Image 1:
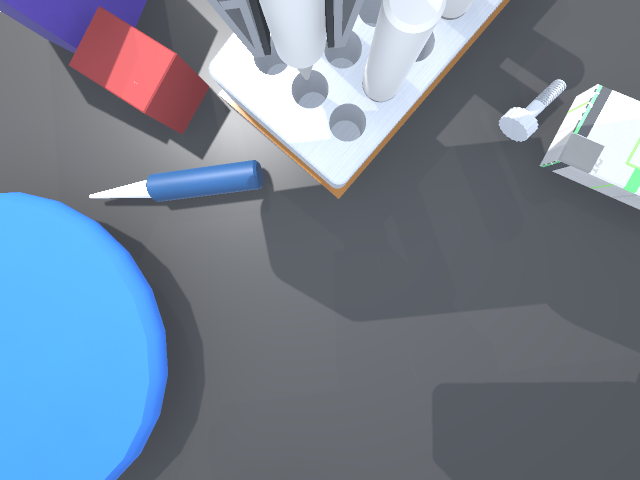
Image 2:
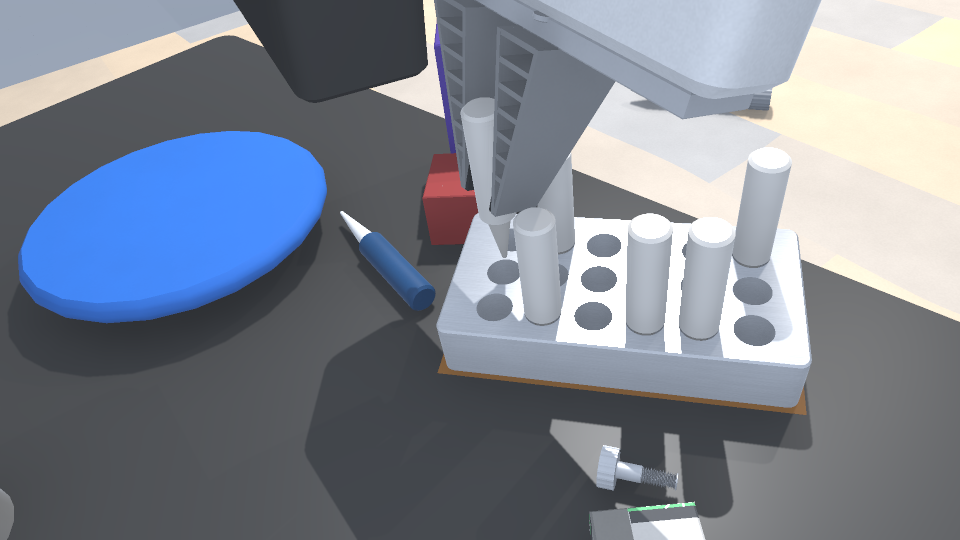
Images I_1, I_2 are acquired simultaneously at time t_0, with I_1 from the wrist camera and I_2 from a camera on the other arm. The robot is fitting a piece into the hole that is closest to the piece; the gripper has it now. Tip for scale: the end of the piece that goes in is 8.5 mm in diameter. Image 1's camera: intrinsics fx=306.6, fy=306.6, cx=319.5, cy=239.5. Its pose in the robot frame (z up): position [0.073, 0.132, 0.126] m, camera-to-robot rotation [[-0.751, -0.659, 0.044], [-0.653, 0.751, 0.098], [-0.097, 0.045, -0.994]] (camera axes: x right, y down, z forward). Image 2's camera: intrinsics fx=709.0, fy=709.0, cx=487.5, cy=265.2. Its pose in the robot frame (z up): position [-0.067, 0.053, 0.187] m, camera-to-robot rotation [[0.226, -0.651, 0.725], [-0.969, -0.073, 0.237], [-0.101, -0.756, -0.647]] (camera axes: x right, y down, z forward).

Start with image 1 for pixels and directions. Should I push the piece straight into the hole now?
Yes. It's lined up and straight, so guide it straight in.
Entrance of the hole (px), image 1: x=310, y=89
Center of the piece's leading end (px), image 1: x=306, y=77
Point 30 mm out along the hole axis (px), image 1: x=301, y=39
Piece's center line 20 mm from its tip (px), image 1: x=300, y=42
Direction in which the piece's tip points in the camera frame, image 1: [0.03, -0.11, 0.99]
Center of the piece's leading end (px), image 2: x=504, y=256
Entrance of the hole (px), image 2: x=504, y=271
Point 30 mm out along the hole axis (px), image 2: x=494, y=207
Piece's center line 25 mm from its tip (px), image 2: x=496, y=201
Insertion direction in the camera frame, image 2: [0.12, 0.70, 0.71]
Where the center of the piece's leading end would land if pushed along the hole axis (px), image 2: x=506, y=269
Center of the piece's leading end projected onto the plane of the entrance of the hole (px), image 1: x=308, y=85
